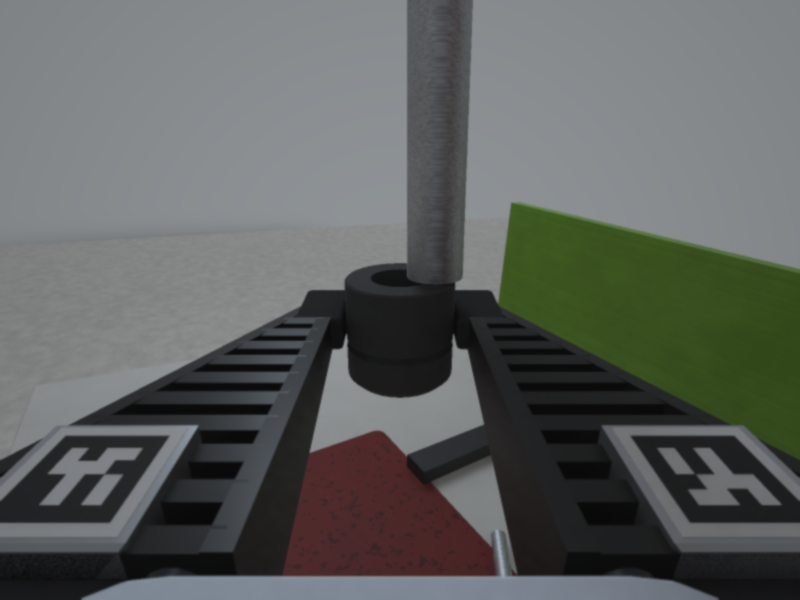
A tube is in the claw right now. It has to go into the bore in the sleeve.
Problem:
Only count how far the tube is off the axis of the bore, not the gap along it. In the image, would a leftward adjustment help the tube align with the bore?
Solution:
Yes
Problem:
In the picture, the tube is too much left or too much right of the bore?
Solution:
Too much right
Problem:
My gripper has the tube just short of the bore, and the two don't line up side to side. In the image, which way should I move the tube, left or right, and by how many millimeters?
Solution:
Left, 7.6 mm
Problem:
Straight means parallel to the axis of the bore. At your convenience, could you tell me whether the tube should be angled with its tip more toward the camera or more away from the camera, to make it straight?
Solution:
Away
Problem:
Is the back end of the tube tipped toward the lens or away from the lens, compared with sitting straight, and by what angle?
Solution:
Away from the lens, 2°
